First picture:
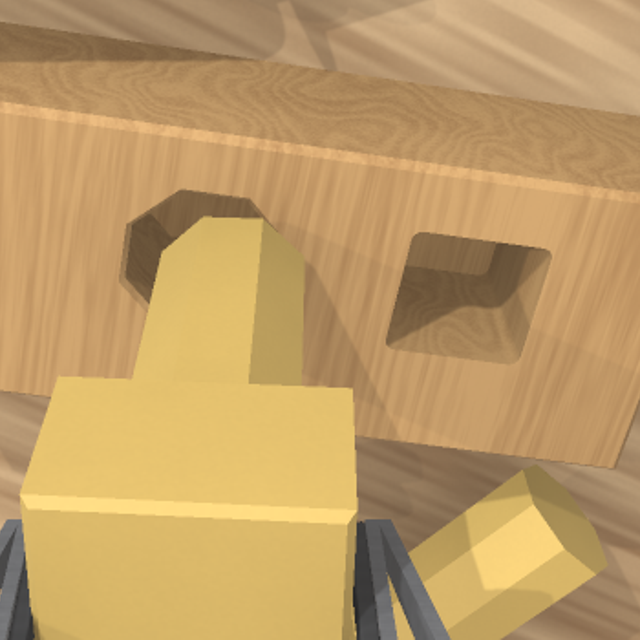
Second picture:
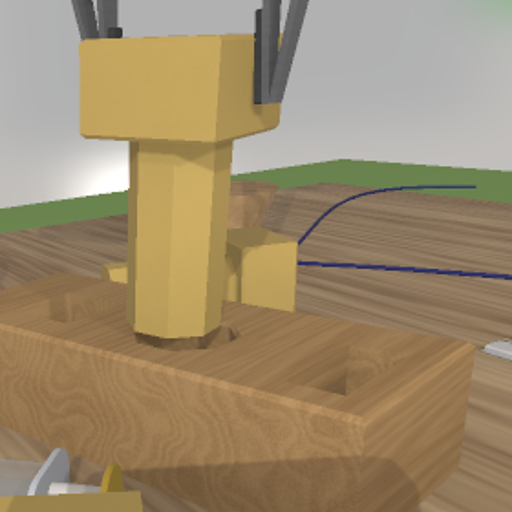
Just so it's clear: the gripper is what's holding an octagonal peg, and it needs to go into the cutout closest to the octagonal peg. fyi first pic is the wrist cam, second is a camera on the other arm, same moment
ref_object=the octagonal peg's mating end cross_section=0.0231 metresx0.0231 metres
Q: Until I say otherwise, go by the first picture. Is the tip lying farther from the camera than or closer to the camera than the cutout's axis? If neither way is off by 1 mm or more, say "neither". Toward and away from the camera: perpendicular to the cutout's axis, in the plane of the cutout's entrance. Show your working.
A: The first picture: tip at [233, 279], cutout at [203, 264]
The second picture: tip at [172, 322], cutout at [185, 333]
Let g be the gap along the axis, d the offset away from the first picture's camera, and s the offset to the right in the first picture
s ≈ 4.9 mm
In the first picture it looks 2.2 mm out along the axis: 0.54 g + 0.84 d - 0.02 s = 2.2
In the second picture it looks 3.0 mm out along the axis: 0.95 g + 0.27 d + 0.16 s = 3.0
Solving: g = 1.9 mm, d = 1.5 mm
=> farther
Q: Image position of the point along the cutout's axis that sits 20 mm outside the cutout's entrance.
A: [199, 337]
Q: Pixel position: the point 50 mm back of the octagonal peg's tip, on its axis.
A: [205, 500]
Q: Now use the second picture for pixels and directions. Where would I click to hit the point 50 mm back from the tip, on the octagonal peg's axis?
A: [180, 126]
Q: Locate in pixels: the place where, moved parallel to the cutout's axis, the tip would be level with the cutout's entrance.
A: [172, 328]
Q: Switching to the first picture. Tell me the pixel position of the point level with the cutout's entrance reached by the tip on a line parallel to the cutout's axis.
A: [233, 273]
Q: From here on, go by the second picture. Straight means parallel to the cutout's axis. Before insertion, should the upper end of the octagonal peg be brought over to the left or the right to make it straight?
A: left
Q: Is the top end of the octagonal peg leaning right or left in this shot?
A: Right.
